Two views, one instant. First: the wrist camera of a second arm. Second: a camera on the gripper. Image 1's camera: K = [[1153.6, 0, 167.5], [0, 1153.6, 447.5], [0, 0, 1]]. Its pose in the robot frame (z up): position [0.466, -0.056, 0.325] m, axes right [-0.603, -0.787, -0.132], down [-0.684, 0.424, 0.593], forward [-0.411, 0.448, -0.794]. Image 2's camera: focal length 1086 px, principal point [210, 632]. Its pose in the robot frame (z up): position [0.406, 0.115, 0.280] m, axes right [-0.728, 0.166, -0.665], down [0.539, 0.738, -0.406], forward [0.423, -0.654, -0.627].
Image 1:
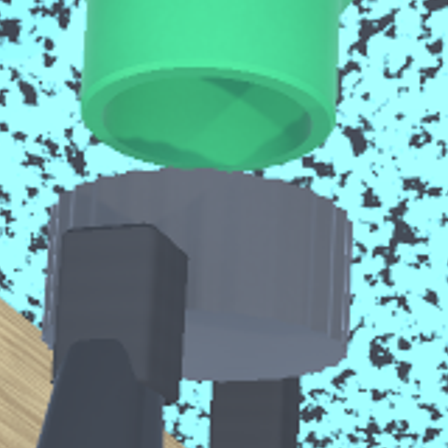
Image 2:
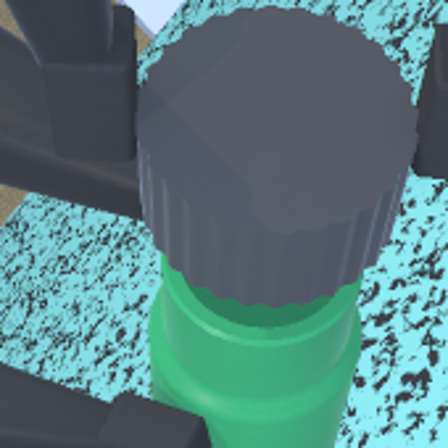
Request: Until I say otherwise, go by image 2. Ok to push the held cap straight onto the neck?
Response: Yes. It's lined up and straight, so slide it straight on.
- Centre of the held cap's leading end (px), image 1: [201, 225]
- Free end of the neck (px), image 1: [206, 125]
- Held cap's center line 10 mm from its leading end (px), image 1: [195, 315]
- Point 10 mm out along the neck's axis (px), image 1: [201, 212]
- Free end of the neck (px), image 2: [263, 254]
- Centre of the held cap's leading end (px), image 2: [269, 197]
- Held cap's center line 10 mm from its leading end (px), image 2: [275, 138]
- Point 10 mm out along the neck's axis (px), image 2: [268, 205]
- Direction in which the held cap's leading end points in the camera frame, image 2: [-0.02, 0.30, 0.95]
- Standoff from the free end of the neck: 11.4 mm
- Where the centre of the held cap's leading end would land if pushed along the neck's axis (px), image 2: [263, 254]
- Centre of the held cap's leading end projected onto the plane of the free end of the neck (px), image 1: [206, 125]
